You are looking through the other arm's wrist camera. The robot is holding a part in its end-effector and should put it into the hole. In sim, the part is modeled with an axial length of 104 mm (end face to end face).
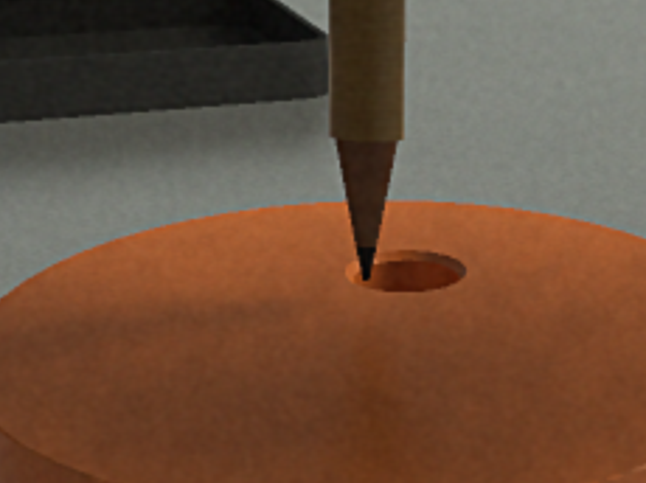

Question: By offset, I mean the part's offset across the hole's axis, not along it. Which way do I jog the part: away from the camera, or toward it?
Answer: away
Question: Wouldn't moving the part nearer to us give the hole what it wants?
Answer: No
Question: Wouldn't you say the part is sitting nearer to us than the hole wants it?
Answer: Yes
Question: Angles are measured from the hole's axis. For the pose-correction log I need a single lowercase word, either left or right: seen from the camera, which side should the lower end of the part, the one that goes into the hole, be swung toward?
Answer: right
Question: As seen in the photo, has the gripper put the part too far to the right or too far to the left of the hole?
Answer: It has put it too far to the left.
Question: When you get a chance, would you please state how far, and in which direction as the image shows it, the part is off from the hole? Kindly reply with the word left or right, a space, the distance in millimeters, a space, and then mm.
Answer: left 5.7 mm
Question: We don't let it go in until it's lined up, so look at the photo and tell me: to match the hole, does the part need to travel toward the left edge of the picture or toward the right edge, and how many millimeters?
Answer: Toward the right edge, 5.7 mm
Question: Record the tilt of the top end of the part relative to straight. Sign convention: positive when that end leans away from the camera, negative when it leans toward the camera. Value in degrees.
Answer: 9°
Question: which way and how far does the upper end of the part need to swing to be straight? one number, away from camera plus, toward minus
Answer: -9°
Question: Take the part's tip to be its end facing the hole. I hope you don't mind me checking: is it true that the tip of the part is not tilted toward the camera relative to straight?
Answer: No
